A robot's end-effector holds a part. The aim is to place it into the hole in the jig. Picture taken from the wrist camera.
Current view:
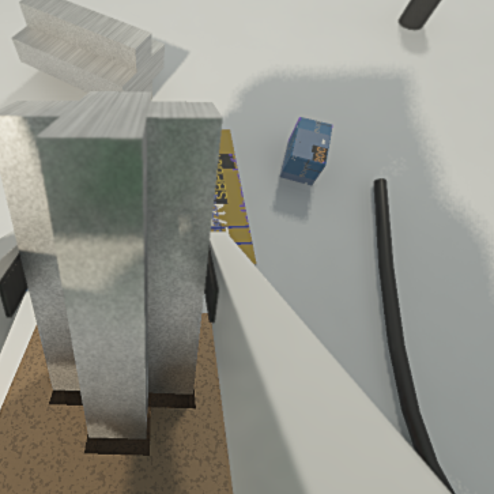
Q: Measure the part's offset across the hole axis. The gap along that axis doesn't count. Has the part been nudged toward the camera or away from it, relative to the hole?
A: Away from it
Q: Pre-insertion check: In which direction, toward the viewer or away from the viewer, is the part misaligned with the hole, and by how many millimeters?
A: Away from the viewer, 1.2 mm
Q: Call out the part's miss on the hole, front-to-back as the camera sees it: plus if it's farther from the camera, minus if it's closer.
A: +1.2 mm
